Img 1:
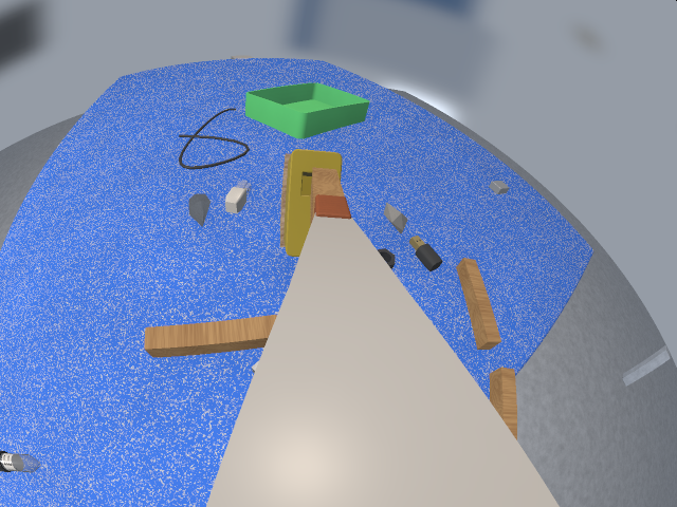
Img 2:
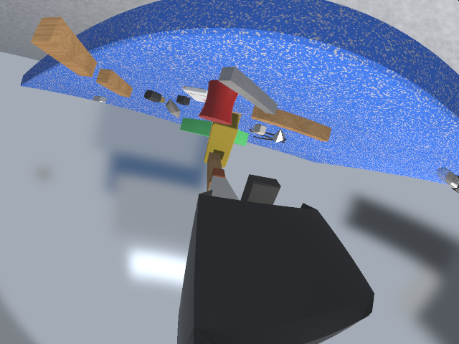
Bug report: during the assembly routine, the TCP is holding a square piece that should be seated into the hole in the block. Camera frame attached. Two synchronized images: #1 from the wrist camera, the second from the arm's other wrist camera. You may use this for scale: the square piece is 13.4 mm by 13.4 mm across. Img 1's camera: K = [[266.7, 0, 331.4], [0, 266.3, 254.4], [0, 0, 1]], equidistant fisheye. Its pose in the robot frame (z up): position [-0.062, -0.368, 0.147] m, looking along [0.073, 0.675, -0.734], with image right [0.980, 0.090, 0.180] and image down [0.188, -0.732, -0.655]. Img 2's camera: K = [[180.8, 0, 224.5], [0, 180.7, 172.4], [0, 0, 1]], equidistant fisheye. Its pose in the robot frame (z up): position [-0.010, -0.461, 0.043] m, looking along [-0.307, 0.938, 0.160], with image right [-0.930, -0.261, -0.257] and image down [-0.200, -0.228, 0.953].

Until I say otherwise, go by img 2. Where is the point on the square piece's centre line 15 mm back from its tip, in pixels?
[213, 162]
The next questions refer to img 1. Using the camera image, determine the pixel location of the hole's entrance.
[313, 184]
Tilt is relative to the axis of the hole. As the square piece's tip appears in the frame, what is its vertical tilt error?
Tip tilted up
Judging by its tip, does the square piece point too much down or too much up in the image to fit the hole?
up
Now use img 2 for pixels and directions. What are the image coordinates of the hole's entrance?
[217, 154]
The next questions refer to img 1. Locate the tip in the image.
[323, 179]
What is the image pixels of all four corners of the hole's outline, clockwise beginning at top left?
[303, 172], [326, 173], [324, 196], [301, 195]
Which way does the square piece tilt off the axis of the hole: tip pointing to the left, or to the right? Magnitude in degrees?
7.4° right
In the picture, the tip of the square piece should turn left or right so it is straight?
left
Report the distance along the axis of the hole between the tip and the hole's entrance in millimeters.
4 mm
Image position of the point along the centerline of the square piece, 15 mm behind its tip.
[324, 188]
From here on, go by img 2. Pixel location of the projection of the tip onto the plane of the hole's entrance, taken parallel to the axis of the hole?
[213, 155]
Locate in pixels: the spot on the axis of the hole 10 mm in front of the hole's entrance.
[216, 159]
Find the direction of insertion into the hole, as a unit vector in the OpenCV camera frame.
[0.11, -0.70, 0.71]
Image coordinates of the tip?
[213, 157]
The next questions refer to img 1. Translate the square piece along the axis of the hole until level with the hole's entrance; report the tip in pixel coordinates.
[322, 179]
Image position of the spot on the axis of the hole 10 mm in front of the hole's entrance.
[316, 183]
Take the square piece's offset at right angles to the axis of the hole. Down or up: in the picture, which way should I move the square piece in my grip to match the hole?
down
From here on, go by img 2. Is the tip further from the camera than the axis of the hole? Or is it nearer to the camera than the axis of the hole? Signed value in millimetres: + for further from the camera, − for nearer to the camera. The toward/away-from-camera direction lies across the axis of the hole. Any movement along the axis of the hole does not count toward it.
3
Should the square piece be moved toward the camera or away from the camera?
toward the camera
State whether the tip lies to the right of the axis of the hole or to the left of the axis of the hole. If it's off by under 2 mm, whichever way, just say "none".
Left
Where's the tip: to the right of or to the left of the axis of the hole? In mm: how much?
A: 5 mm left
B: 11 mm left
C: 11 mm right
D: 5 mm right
A
